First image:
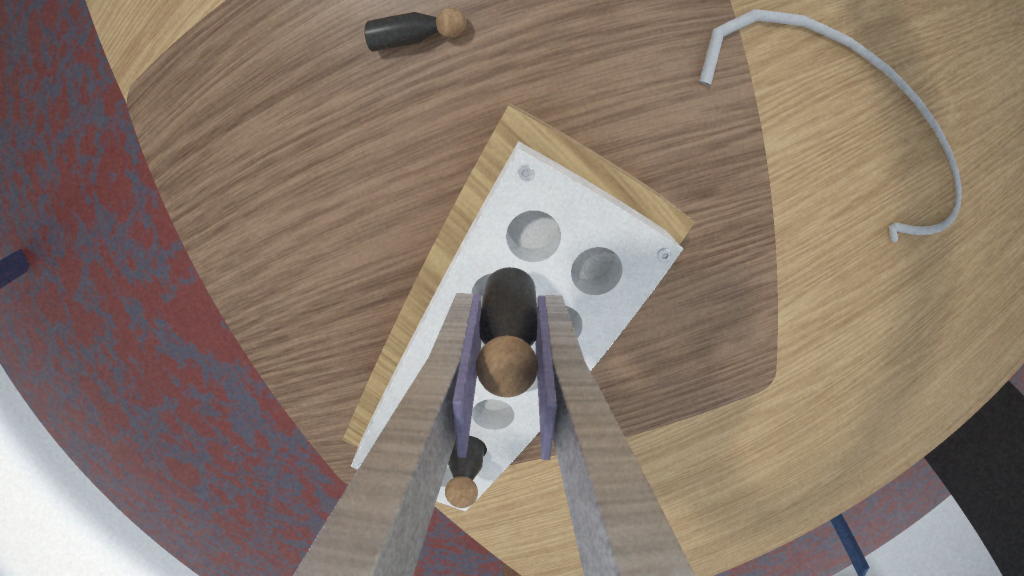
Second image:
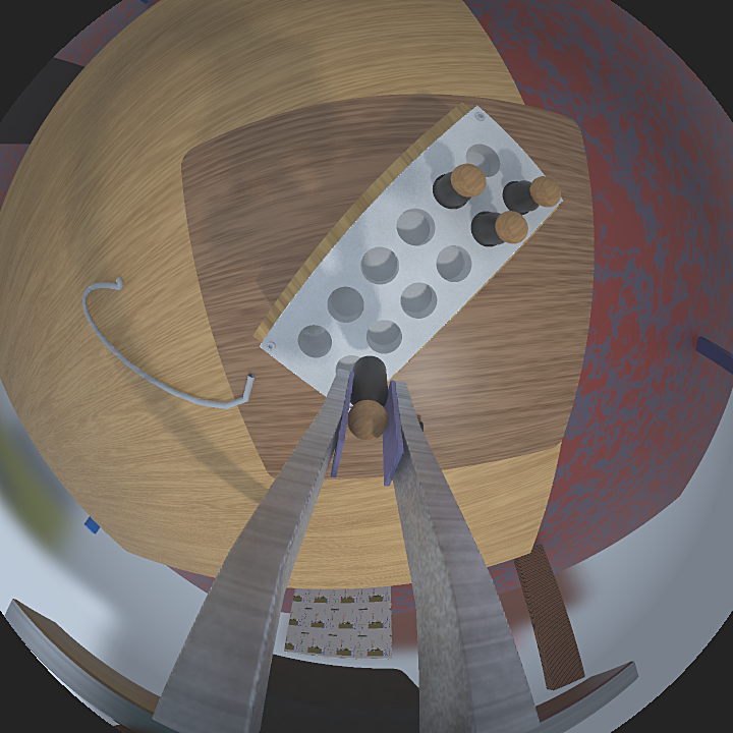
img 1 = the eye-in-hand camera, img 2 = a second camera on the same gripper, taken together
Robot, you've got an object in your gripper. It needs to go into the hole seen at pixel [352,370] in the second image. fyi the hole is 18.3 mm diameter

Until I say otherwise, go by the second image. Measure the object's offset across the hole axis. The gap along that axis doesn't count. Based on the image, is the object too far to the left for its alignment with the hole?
No
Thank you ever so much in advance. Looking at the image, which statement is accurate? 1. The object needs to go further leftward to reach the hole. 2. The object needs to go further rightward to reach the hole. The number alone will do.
1
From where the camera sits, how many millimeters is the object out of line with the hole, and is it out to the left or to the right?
8.5 mm, to the right
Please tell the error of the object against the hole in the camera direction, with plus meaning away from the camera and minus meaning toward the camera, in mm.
-10.0 mm
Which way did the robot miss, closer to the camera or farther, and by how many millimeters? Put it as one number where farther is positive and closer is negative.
-10.0 mm
